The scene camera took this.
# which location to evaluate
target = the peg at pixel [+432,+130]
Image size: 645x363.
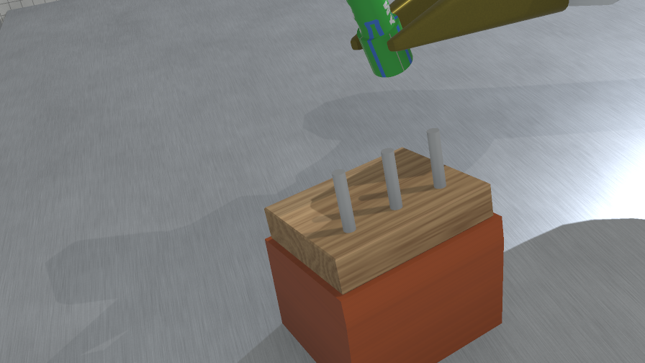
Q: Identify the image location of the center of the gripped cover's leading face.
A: (392, 63)

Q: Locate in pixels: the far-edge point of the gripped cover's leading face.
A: (390, 52)

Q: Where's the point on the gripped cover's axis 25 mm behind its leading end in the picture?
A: (370, 8)

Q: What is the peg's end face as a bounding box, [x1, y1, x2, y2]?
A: [426, 128, 439, 133]

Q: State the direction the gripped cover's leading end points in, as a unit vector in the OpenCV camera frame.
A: [0.38, 0.66, 0.65]

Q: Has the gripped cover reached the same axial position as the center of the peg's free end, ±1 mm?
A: no

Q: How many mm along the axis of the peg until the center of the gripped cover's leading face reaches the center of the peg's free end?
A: 31.0 mm

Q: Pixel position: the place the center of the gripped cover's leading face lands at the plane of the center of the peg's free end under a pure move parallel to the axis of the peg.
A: (404, 139)

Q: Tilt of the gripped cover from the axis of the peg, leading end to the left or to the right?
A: right

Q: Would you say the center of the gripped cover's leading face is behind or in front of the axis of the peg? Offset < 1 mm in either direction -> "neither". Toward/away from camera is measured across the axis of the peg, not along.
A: in front

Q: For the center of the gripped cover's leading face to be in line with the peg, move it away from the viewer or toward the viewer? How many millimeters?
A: away, 4.4 mm

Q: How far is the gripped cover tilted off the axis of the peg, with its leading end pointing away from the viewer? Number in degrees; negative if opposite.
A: 19

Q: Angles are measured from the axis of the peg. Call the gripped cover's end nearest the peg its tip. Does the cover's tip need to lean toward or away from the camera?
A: It needs to lean toward the camera.

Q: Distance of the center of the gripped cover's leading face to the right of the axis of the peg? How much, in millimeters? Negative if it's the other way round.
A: -11.6
